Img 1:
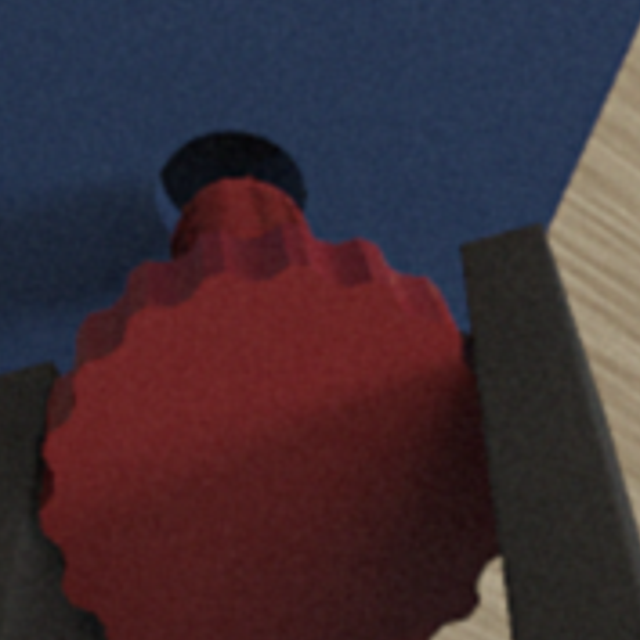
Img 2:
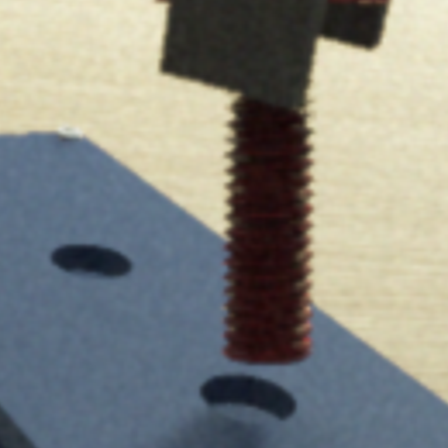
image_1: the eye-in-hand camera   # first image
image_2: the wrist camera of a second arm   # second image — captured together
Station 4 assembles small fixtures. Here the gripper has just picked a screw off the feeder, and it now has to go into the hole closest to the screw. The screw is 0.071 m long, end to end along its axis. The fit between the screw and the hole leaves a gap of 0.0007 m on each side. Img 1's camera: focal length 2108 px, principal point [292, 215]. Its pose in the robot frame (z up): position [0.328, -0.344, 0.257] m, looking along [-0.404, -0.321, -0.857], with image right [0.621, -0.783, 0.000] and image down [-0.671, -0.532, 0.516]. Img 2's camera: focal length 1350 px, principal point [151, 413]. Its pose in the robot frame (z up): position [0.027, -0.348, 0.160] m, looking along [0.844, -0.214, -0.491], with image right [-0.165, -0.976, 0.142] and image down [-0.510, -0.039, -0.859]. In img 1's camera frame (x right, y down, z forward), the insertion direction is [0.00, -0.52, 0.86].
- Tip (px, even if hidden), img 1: [240, 244]
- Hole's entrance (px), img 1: [231, 196]
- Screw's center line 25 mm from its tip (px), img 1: [252, 314]
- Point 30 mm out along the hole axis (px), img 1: [223, 343]
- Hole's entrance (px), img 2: [248, 397]
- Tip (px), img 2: [266, 355]
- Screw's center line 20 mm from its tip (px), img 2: [268, 240]
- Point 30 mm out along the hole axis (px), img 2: [280, 241]
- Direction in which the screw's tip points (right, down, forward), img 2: [0.01, 0.96, 0.28]
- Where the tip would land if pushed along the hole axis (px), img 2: [257, 398]
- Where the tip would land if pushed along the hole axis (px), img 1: [242, 205]
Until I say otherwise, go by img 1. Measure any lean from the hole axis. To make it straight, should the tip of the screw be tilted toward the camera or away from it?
The tip should be tilted 16° toward the camera.
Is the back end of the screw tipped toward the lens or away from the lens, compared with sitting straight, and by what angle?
Toward the lens, 16°
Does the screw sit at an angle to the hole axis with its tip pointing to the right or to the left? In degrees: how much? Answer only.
3° left
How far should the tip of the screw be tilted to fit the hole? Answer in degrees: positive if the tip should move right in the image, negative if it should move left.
+3°
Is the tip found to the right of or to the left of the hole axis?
Right
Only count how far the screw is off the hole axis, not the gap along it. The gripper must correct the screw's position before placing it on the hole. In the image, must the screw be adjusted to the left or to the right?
To the left
